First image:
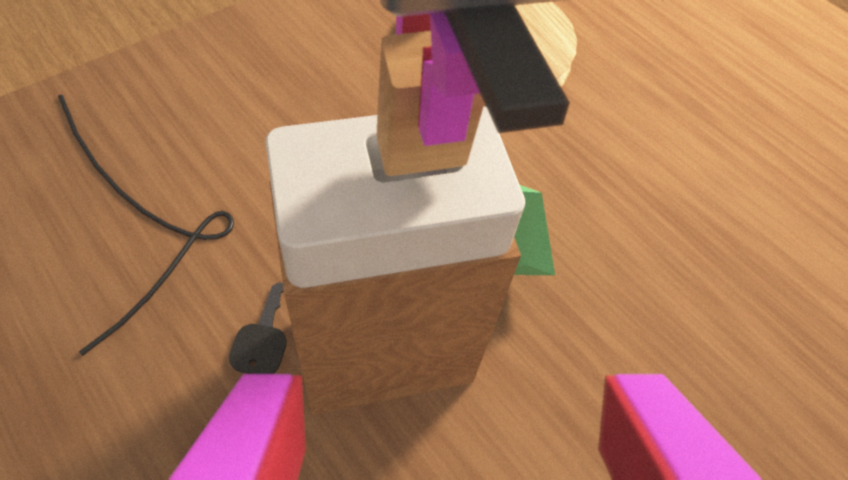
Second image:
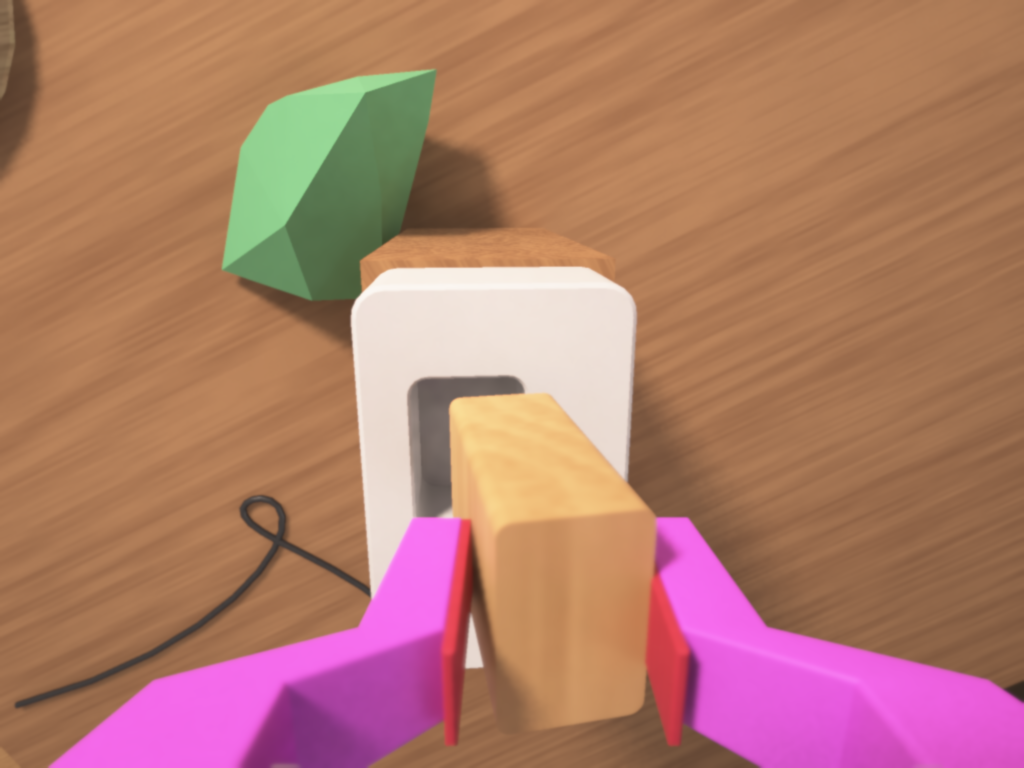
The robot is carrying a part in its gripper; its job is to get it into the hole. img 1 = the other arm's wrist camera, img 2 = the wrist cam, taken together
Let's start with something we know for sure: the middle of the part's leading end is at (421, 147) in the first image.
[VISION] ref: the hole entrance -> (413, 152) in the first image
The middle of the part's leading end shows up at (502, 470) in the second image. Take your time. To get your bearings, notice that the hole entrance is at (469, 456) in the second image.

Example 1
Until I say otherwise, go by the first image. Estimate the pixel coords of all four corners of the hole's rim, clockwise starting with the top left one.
(363, 135), (448, 124), (464, 170), (375, 182)

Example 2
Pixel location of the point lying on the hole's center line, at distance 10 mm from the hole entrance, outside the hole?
(415, 132)

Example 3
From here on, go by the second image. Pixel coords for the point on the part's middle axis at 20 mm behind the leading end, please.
(529, 527)

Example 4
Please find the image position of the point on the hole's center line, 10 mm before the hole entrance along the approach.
(470, 480)

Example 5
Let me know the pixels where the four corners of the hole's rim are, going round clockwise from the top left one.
(409, 380), (525, 377), (524, 527), (416, 531)

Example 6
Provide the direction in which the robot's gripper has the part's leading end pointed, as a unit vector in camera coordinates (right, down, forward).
[-0.20, -0.28, 0.94]

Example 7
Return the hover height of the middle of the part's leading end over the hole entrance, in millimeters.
8.6

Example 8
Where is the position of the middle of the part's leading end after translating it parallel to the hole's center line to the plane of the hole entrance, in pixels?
(499, 450)

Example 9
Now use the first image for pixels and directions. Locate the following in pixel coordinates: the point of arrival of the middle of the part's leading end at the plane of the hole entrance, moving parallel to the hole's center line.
(420, 165)

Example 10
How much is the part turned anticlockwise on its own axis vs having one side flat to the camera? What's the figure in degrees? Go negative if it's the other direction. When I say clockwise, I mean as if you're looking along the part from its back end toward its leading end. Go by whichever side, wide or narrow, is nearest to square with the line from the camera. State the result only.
21

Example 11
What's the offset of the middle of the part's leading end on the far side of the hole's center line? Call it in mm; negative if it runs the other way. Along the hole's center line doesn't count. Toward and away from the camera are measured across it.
-5.1

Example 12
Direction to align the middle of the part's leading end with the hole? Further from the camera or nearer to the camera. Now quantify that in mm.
5.1 mm further

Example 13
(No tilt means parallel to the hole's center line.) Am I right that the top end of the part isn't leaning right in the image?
No

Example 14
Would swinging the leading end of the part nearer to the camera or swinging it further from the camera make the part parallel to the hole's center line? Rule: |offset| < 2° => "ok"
nearer

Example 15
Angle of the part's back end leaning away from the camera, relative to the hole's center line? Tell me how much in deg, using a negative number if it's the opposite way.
-7

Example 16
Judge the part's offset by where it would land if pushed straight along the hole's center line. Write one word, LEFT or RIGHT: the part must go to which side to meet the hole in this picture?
LEFT

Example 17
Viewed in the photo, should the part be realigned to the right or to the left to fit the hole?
Left
